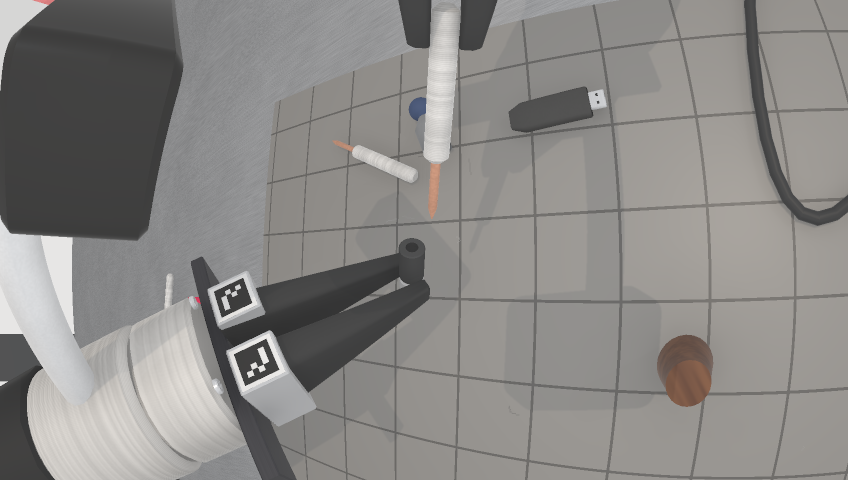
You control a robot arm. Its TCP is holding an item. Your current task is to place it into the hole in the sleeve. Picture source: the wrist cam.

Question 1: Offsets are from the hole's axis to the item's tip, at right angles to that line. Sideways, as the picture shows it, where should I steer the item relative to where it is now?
Further left
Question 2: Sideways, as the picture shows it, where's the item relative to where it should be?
Too far right
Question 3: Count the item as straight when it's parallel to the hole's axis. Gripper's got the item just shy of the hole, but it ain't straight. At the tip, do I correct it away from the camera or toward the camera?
Away
